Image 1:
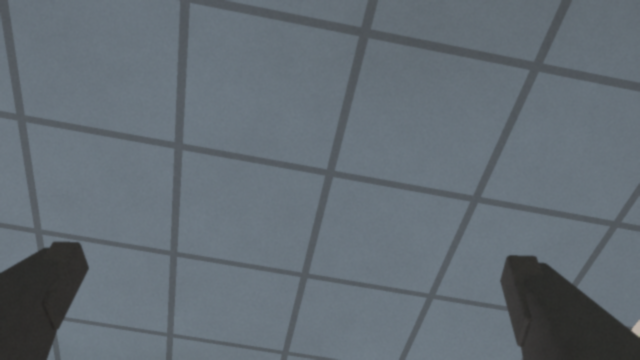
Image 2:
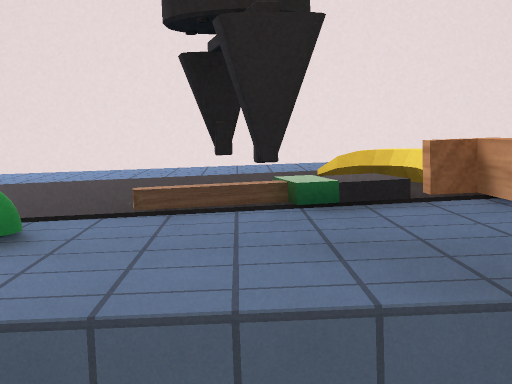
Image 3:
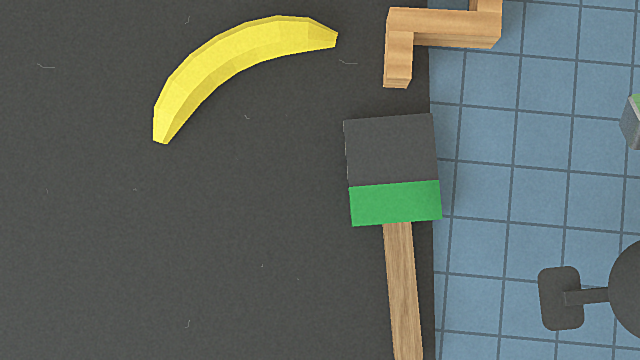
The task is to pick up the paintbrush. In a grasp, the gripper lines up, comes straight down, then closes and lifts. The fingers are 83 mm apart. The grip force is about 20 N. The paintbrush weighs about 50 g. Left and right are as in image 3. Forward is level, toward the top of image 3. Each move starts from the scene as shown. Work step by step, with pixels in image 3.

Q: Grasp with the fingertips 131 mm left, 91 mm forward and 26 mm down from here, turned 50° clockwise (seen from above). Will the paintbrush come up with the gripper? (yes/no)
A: Open fingertips: [367, 104] and [457, 190]
Their height above the table: 8 mm
Way in: clear.
The fingers overlap it by 4 mm from their tips.
They meet a corner or a slope.
That's too steep for friction to hold.
Answer: no

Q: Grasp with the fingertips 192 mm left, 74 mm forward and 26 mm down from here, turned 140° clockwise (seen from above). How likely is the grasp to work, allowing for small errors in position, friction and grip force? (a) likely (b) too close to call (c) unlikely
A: Open fingertips: [277, 216] and [364, 128]
Their height above the table: 7 mm
Way in: a finger hits the paintbrush at [369, 130].
Answer: c

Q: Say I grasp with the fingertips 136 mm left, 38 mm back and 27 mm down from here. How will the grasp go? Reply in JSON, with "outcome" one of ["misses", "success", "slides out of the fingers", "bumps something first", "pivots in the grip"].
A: Open fingertips: [344, 347] and [470, 335]
Their height above the table: 7 mm
Way in: clear.
The fingers overlap it by 5 mm from their tips.
Width at the pads: 17 mm
Once gripped, the pads press on it head-on.
Weight: about 50 g
Center of mass: [395, 211], 86 mm horizontally from the middle of where it's gripped
The pads can hold that.
Answer: {"outcome": "success"}
